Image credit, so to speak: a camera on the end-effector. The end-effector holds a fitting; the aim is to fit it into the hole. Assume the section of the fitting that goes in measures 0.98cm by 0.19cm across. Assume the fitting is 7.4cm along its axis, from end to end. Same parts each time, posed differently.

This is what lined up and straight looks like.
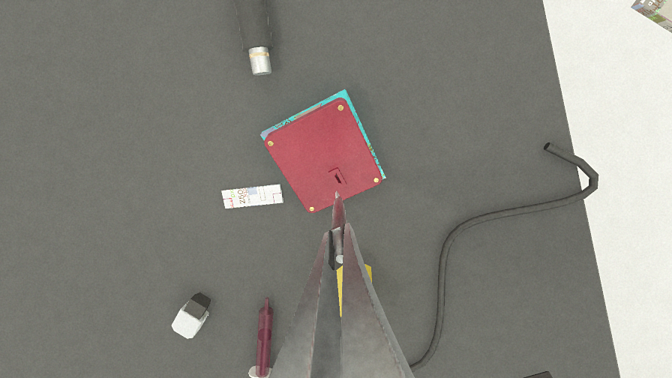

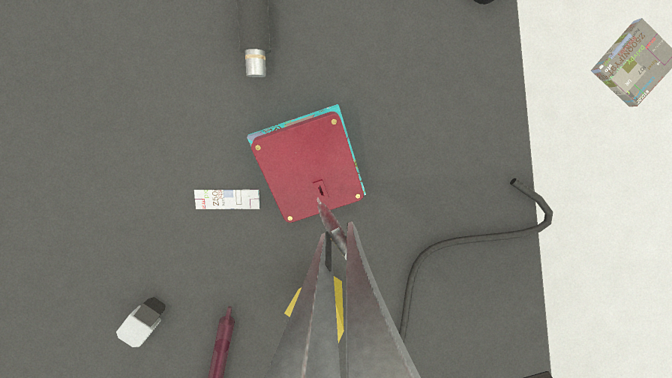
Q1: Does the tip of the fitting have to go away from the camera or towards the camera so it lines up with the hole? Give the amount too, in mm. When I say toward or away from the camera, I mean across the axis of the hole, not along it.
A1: Away, 3 mm
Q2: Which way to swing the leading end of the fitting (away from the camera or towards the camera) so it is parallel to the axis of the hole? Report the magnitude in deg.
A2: Towards, 2°
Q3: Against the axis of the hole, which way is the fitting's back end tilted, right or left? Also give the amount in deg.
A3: Right, 10°
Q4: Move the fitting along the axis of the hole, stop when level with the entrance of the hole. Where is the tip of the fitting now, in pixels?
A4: [317, 187]

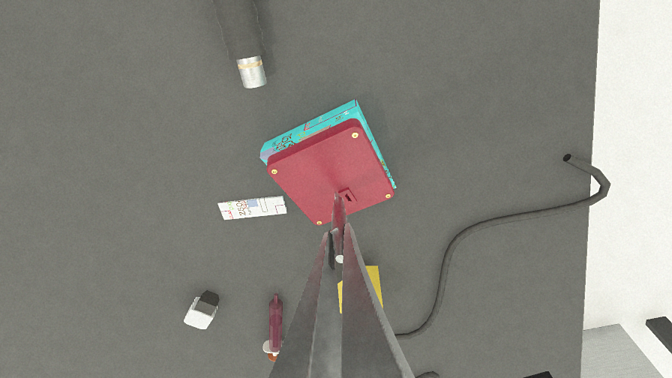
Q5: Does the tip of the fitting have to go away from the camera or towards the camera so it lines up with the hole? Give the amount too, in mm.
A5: Away, 7 mm
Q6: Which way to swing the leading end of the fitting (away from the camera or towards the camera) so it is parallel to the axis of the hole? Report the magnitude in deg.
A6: Towards, 19°
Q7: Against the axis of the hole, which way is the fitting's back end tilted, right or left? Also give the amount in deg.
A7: Left, 3°
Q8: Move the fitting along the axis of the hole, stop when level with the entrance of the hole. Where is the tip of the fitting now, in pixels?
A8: [338, 193]

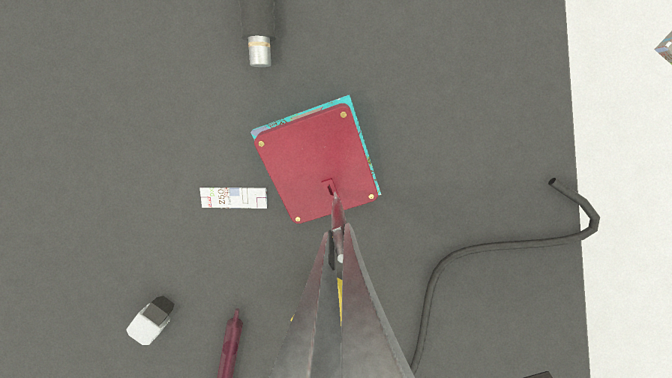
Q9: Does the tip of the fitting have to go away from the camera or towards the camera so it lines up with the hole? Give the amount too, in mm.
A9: Towards, 3 mm
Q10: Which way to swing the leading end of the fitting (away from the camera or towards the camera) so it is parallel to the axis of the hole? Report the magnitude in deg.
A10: Towards, 1°
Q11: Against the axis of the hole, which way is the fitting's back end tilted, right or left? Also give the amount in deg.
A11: Right, 2°
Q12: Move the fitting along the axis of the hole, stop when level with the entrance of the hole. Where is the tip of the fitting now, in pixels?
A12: [336, 193]

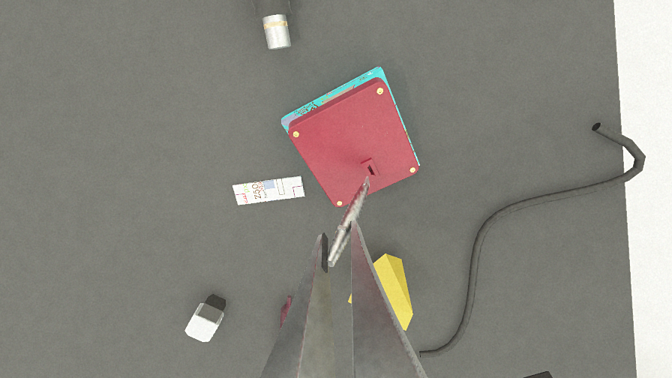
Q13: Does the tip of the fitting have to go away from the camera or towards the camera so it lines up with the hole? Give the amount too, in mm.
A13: Towards, 1 mm
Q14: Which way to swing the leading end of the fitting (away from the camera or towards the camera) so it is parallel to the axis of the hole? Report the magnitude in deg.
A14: Away, 1°
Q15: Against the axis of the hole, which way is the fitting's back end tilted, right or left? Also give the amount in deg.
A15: Left, 29°
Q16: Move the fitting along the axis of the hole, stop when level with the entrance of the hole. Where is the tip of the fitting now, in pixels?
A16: [365, 173]

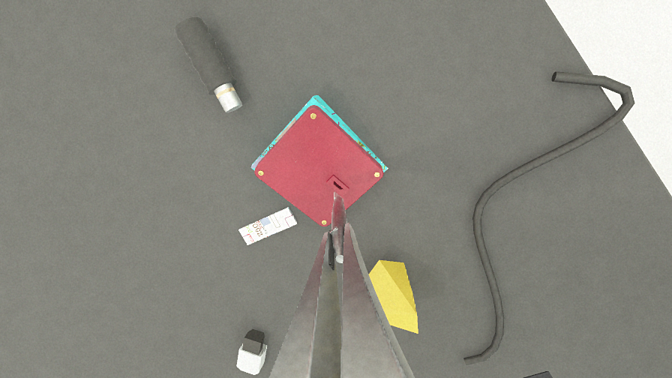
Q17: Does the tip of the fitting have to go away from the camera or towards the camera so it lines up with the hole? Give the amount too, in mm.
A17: 0 mm
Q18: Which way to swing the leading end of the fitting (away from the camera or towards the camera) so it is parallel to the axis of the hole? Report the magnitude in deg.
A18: 0°
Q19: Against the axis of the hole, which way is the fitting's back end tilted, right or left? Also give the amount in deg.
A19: 0°
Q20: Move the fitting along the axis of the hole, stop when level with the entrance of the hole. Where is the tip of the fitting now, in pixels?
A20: [337, 186]

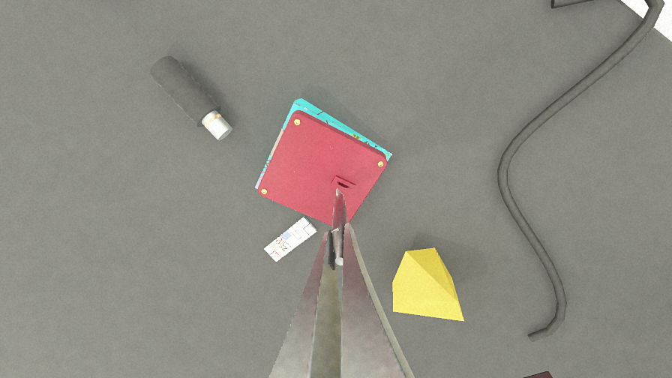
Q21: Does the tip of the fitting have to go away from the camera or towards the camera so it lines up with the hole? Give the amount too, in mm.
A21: Towards, 3 mm
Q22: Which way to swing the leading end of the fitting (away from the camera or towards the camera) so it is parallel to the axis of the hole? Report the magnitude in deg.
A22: Away, 2°
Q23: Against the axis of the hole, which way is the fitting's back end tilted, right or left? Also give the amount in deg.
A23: Left, 1°
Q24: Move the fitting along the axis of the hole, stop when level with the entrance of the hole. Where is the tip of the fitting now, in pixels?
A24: [339, 188]
